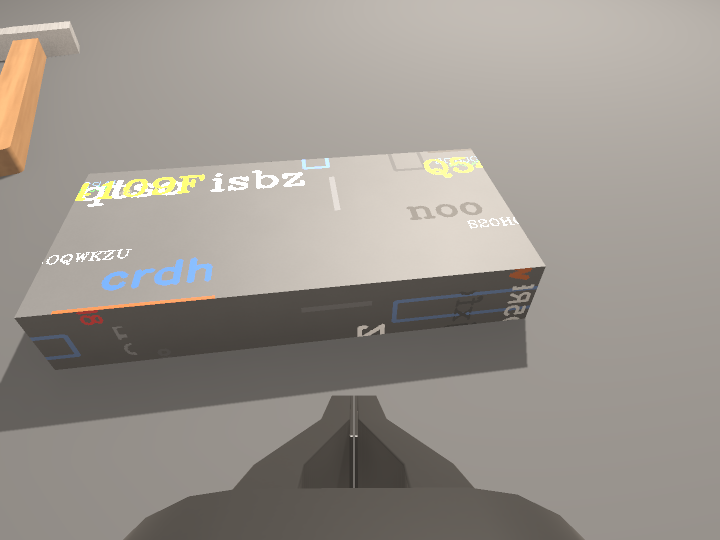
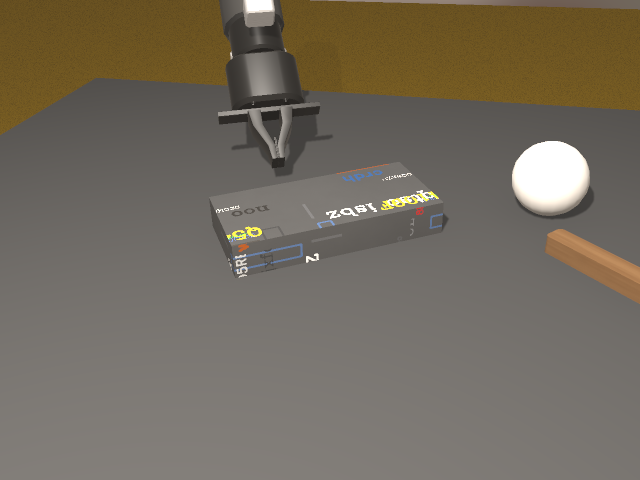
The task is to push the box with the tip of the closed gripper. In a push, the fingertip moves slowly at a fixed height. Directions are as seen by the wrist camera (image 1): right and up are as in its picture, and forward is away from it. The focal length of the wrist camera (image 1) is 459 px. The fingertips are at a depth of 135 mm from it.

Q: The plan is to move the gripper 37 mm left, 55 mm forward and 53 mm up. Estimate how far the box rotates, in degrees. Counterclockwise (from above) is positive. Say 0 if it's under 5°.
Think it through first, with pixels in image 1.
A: The push goes from (353, 430) to (266, 255).
In image 1, it goes mostly up.
The center of mass is at (295, 242). Projected to the push's height, it's at (292, 222).
The push's line passes left of the center of mass.
Pushing up, left of the center of mass, turns it clockwise.
Answer: -12

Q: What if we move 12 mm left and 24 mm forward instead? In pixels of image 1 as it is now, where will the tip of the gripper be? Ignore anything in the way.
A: (319, 406)

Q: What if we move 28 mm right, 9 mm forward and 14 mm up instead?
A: (444, 376)

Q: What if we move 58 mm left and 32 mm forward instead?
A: (194, 399)

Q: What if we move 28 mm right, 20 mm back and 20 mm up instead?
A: (463, 379)

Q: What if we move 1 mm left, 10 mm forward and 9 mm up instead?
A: (350, 391)

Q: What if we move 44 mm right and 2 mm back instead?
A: (505, 432)
